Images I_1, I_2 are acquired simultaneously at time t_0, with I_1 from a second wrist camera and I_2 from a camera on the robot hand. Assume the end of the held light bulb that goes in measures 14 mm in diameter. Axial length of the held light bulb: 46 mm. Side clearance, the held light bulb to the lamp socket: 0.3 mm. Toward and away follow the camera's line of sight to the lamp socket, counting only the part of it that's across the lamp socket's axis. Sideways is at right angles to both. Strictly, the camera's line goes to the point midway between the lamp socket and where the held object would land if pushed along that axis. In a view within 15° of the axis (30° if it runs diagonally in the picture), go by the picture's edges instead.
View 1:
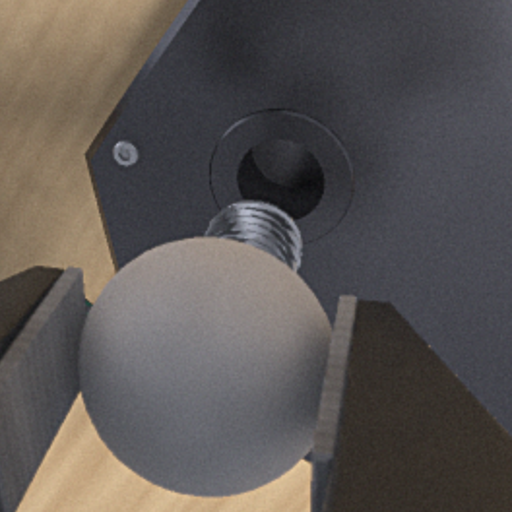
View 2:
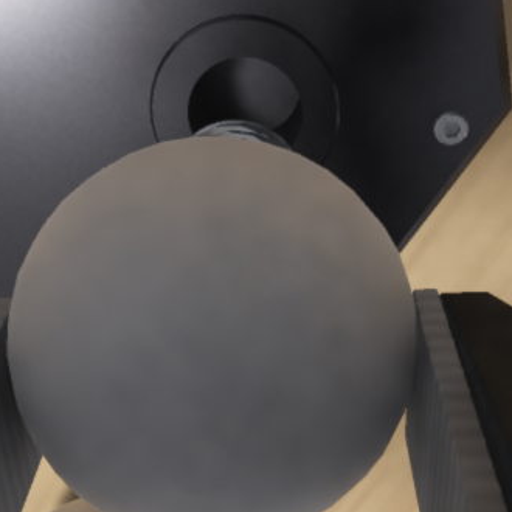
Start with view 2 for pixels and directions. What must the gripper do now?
It's lined up and straight, so guide it straight in.
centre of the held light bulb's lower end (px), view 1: [255, 242]
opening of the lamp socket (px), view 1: [280, 181]
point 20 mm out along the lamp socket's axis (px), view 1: [259, 235]
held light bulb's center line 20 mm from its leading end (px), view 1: [227, 315]
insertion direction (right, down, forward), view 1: [0.01, -0.34, 0.94]
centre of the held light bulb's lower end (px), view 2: [237, 180]
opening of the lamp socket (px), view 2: [245, 114]
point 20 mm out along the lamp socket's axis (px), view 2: [237, 171]
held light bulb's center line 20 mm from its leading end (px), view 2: [226, 268]
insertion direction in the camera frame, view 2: [-0.03, -0.50, 0.87]
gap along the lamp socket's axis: 22 mm
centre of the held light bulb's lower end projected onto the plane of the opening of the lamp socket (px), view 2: [246, 115]
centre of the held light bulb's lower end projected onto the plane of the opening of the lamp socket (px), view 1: [279, 180]

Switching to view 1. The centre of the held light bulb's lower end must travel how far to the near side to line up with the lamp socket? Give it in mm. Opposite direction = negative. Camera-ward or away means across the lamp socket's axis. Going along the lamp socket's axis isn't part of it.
0
